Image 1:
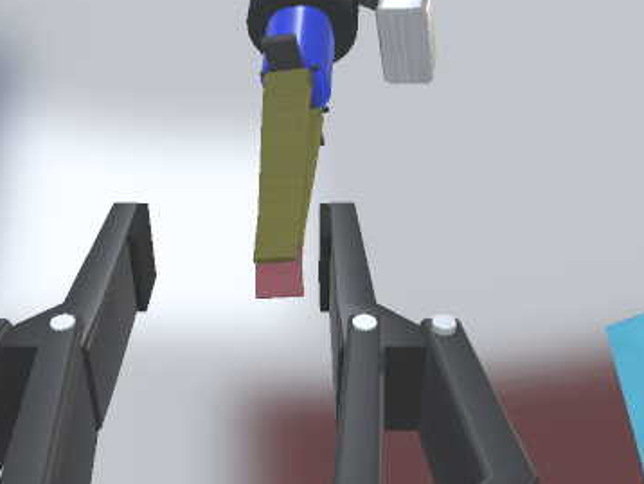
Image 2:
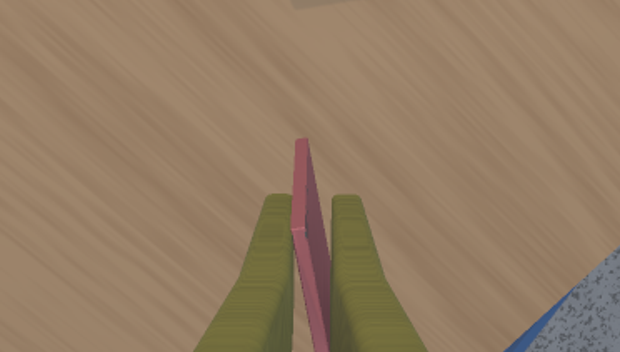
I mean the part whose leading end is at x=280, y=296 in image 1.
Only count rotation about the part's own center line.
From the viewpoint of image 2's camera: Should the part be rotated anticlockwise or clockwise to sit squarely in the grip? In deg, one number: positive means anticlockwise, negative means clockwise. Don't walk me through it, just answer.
-10
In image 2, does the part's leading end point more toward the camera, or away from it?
Away
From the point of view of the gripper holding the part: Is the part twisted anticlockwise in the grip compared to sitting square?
Yes
